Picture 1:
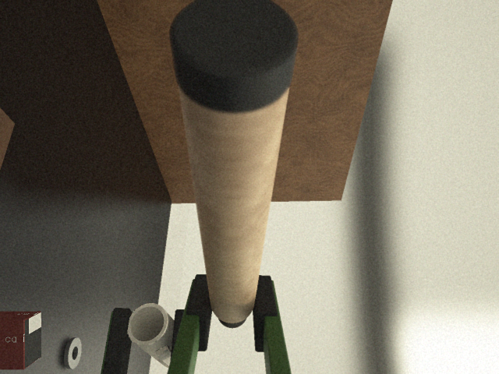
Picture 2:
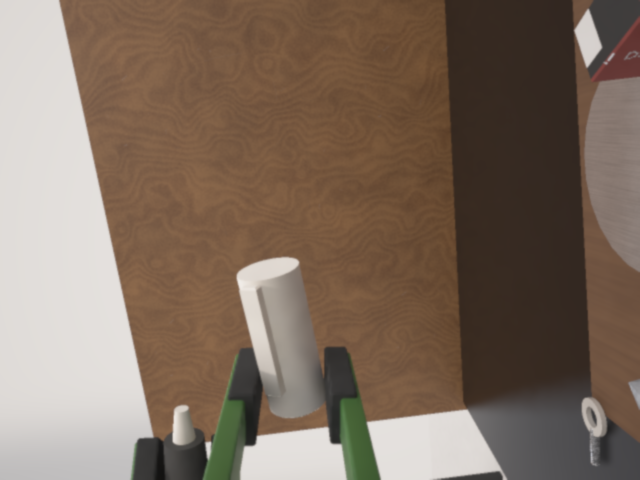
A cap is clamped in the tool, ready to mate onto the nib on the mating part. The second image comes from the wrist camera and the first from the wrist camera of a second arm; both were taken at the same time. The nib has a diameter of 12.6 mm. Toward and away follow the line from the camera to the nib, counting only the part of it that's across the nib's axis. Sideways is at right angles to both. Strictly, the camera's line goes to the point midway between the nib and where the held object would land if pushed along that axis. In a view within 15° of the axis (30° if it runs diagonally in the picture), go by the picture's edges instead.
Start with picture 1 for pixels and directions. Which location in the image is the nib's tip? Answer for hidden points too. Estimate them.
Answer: (232, 319)

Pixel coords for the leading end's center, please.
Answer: (147, 323)

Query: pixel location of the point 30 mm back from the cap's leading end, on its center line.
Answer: (169, 344)

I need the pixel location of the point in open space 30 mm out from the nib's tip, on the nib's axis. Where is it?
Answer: (232, 336)

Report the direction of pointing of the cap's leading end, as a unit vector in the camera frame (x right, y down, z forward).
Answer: [-0.13, -0.57, -0.81]

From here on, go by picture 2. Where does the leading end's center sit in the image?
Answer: (298, 400)

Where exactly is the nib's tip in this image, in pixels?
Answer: (181, 408)

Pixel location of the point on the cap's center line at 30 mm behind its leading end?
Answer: (275, 302)

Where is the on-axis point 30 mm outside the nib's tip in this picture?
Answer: (172, 307)

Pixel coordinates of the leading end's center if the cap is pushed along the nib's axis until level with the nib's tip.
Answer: (298, 406)

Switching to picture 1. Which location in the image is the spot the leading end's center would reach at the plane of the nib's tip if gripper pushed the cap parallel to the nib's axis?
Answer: (146, 322)

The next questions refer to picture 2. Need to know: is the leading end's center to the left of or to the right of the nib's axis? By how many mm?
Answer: right, 32.4 mm

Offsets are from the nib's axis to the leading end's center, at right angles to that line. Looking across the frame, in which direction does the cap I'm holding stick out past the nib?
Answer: To the right.

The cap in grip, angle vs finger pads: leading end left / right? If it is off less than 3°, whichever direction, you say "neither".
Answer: right

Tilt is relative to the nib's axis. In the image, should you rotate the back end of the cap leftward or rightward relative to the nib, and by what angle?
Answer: Rightward, 9.8°

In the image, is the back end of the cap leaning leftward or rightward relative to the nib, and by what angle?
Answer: Leftward, 9.8°

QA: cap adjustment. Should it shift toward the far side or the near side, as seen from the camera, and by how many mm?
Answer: Far side, 6.2 mm

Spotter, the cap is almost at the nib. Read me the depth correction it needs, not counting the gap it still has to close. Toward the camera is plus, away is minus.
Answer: -6.2 mm

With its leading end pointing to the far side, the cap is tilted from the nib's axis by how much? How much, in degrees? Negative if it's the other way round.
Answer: 1.9

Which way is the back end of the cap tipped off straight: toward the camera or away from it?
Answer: The back end is tipped toward the camera.
